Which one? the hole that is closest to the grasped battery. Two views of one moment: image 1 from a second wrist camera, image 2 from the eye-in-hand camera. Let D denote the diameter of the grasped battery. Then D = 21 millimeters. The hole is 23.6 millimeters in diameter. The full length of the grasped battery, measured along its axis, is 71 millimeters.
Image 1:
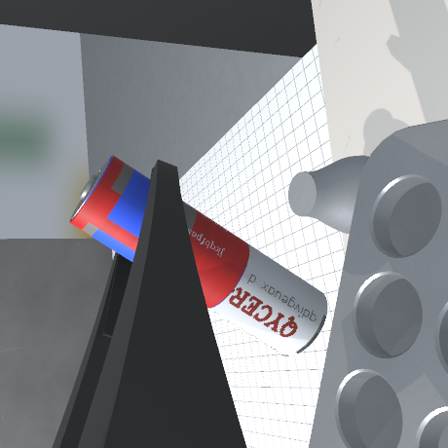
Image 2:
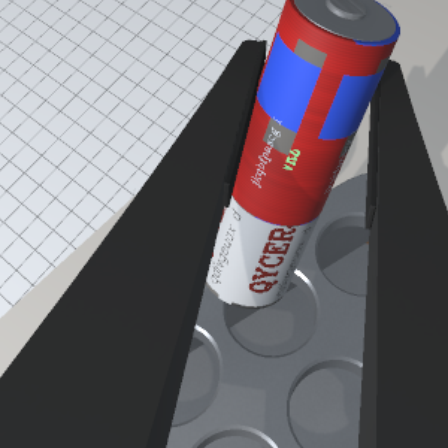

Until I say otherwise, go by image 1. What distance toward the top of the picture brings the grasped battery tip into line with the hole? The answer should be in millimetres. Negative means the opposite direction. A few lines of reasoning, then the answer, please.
Tip at x=300, y=323, hole at x=384, y=314
Gap along the axis ≈ 25.2 mm
Pushed straight in, it lands at x=372, y=336
Its miss has a component of 24.5 px toward the bottom of the picture
Scale that way ≈ 3.46 px/mm
Offset = 24.5 / 3.46 = 7.1 mm
=> +7.1
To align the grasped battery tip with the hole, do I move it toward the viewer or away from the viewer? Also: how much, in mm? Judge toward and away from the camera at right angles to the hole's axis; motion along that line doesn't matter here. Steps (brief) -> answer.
Image 1: tip at x=300, y=323, hole at x=384, y=314
Image 2: tip at x=244, y=271, hole at x=271, y=308
Let g be the gap along the axis, d the offset away from image 1's camera, and s the offset downward in image 1
s ≈ 7.1 mm
In image 1 it looks 20.0 mm out along the axis: 0.71 g + 0.71 d - 0.02 s = 20.0
In image 2 it looks -7.3 mm across the axis (right is positive): -0.71 d - 0.71 s = -7.3
Solving: g = 25.2 mm, d = 3.2 mm
=> toward, 3.2 mm
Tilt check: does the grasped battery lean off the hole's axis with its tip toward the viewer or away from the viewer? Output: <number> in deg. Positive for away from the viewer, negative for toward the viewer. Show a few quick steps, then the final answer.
If it were straight, the grasped battery would be seen about 53° from end-on
It's seen about 59° from end-on
Its tail end leans 59 - 53 = 6° away from the viewer, so its tip points toward the viewer
=> -6
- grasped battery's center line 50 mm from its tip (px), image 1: x=153, y=228
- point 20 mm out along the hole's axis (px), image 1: x=327, y=302
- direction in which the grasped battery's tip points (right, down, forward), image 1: [0.84, 0.53, 0.14]
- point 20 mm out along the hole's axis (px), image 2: x=276, y=275
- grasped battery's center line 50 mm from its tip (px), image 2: x=310, y=99
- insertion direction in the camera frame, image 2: [-0.07, 0.64, 0.76]
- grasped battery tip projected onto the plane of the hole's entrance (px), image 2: x=242, y=313
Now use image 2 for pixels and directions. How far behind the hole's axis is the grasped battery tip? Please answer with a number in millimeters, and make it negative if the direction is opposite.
-2.3
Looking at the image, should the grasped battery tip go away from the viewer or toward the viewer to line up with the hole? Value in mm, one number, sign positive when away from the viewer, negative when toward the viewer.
+2.3
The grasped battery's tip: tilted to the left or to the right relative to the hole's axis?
left
